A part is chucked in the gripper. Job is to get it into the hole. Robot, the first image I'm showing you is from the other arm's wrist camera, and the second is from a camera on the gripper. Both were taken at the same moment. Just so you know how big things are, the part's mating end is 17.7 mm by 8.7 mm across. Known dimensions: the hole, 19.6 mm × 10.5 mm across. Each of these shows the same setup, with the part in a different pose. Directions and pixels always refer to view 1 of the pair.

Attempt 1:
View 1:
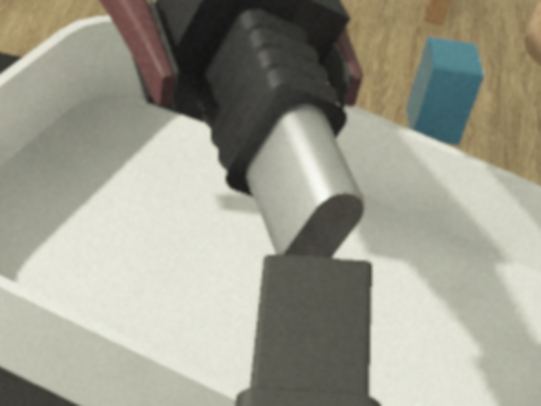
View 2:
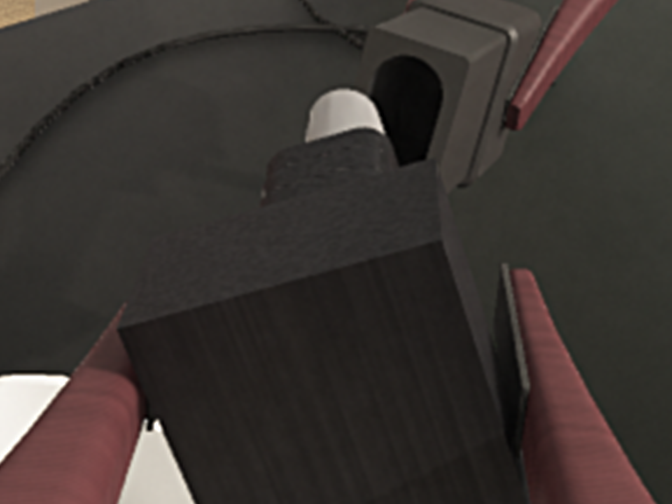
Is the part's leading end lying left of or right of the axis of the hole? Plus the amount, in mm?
0.4 mm right
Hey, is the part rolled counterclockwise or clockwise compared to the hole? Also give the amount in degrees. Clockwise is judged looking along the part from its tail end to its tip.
31° counterclockwise
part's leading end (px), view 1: [322, 236]
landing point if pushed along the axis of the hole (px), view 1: [317, 317]
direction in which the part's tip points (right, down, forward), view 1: [0.27, 0.77, -0.58]

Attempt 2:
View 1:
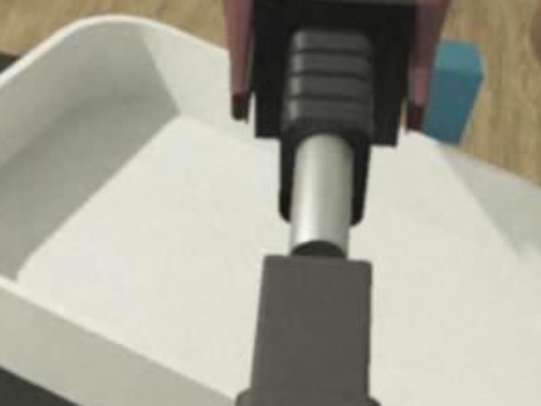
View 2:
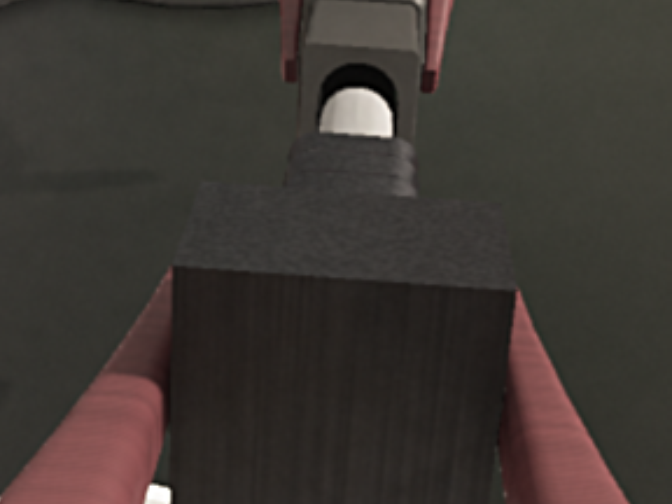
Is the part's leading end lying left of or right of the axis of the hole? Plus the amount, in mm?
0.0 mm
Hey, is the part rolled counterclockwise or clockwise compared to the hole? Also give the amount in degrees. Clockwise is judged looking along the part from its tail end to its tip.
0°
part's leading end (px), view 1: [316, 280]
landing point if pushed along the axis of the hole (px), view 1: [314, 314]
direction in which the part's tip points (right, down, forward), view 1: [-0.06, 0.82, -0.57]

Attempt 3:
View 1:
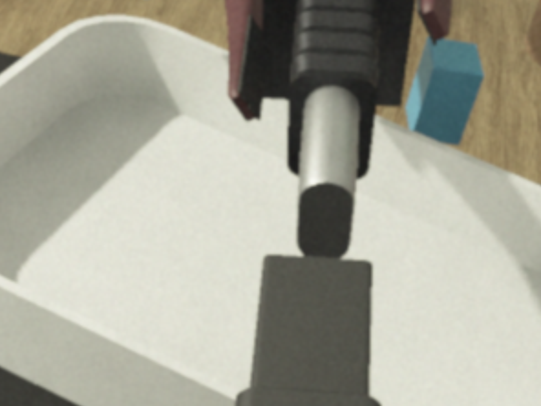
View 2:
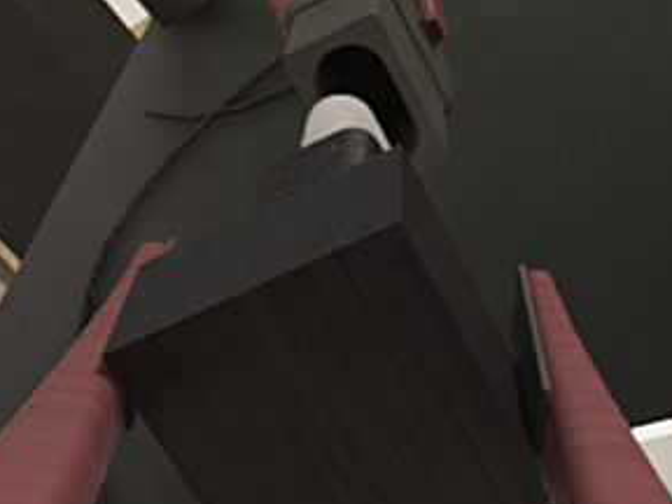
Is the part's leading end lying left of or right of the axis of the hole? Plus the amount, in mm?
0.7 mm right
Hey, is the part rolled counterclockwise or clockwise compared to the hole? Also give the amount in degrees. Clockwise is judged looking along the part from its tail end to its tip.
0°
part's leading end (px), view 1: [324, 224]
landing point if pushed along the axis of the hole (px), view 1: [319, 314]
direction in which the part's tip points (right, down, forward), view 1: [-0.06, 0.82, -0.57]

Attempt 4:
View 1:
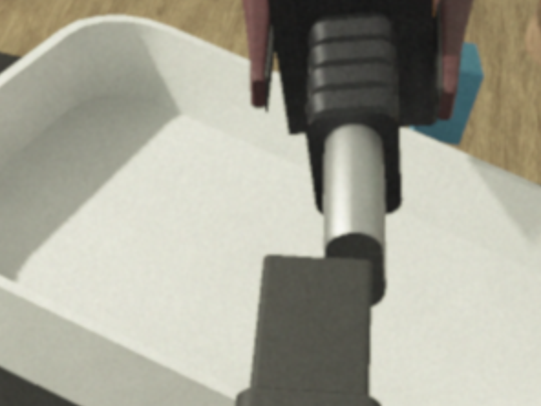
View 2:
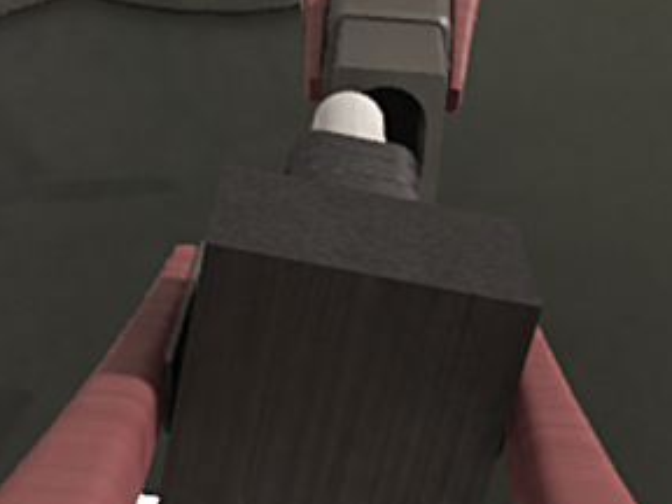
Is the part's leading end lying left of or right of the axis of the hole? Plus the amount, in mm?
5.6 mm right
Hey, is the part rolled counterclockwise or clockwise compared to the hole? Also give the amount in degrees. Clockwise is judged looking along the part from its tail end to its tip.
8° clockwise
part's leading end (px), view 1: [355, 272]
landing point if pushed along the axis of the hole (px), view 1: [354, 307]
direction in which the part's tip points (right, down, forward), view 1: [-0.03, 0.83, -0.55]

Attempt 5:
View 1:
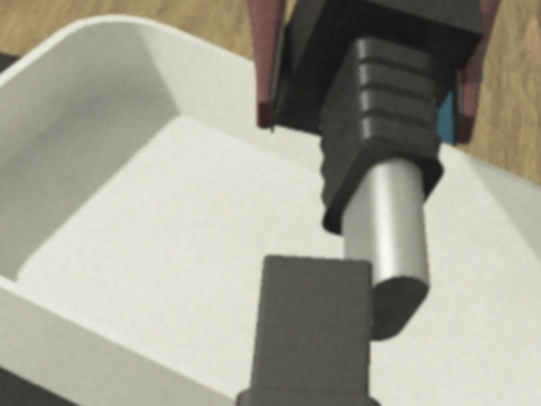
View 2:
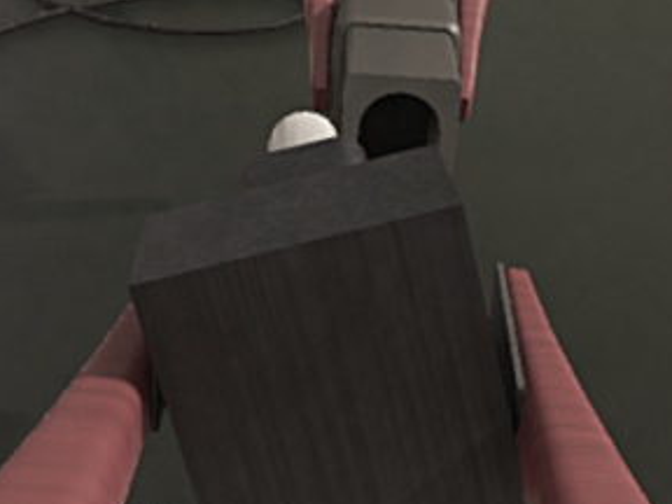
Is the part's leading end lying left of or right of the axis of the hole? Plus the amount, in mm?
10.5 mm right
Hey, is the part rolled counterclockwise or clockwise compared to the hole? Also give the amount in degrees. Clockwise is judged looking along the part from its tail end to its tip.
17° counterclockwise
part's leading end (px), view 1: [387, 310]
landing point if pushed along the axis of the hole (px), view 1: [387, 325]
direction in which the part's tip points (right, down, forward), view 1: [0.01, 0.87, -0.50]

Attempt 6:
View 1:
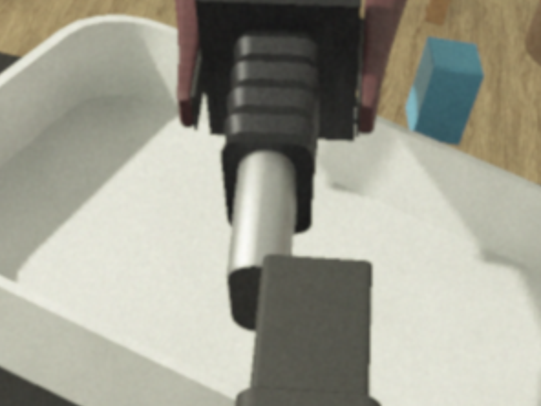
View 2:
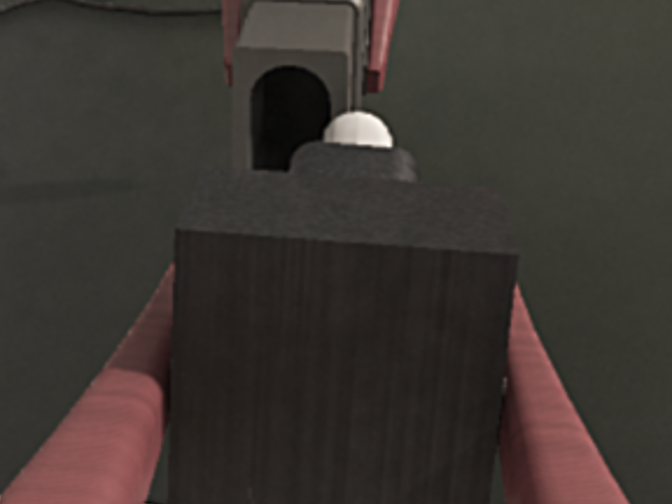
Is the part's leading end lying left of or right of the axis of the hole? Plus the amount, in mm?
8.5 mm left
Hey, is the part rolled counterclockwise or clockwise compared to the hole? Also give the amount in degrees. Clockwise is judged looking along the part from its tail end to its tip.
2° clockwise
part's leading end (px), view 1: [256, 300]
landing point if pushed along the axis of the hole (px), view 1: [254, 325]
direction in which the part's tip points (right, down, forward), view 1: [-0.06, 0.87, -0.49]
